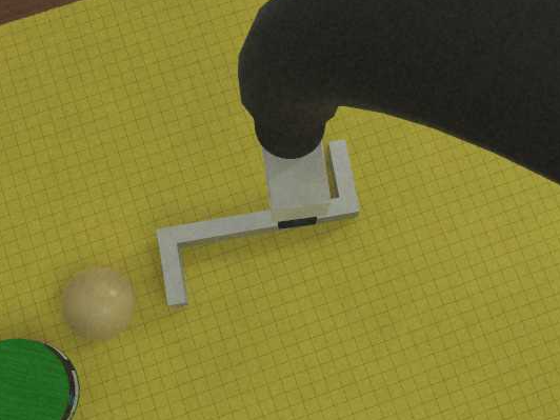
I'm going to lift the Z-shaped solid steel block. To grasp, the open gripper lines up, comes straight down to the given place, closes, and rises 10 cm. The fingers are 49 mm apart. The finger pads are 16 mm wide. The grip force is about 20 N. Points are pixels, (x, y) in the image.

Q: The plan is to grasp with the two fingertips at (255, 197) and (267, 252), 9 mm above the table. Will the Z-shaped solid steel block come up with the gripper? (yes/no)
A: yes
